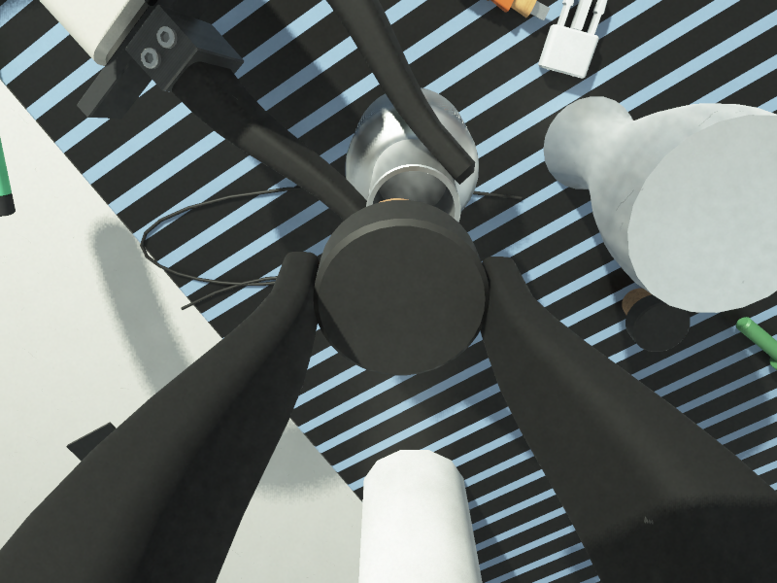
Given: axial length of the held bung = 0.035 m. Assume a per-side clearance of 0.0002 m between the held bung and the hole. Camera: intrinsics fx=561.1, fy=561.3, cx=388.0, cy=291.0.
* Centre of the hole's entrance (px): (413, 211)
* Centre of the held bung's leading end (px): (396, 237)
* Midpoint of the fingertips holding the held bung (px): (398, 284)
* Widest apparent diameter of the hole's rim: 83 px
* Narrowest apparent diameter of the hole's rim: 79 px
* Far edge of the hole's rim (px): (413, 250)
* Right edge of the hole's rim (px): (454, 211)
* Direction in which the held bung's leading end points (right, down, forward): [-0.01, -0.44, 0.90]
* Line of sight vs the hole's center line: 18°
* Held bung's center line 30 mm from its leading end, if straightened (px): (394, 293)
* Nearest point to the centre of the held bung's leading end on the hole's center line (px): (414, 248)
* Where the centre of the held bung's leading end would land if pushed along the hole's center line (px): (398, 201)

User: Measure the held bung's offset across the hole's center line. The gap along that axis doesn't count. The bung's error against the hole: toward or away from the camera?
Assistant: Toward

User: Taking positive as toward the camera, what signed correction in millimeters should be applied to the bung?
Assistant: -3.0 mm

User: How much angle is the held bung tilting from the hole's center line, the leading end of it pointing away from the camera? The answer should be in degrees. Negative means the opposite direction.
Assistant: 0

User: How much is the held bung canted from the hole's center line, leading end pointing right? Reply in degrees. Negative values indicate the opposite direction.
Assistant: -2

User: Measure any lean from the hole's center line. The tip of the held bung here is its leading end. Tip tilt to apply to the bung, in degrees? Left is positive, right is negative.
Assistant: -2°

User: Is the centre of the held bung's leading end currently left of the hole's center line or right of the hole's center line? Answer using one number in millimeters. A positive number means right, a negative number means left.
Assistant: -4.3

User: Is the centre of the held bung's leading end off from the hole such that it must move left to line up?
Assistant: No
